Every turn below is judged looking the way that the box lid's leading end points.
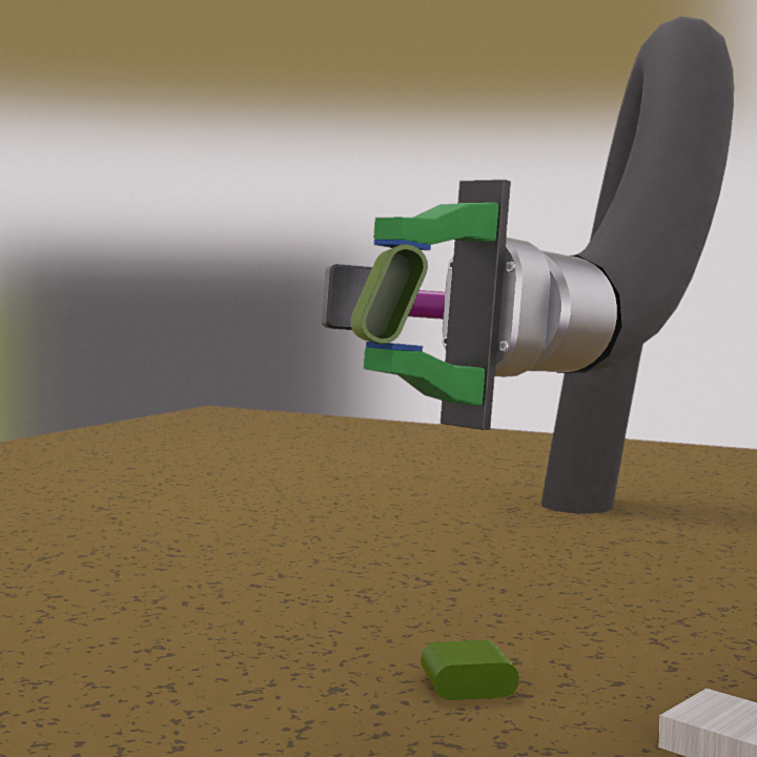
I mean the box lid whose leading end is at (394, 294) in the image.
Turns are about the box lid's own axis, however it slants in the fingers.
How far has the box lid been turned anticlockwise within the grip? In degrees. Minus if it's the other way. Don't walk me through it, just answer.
+19
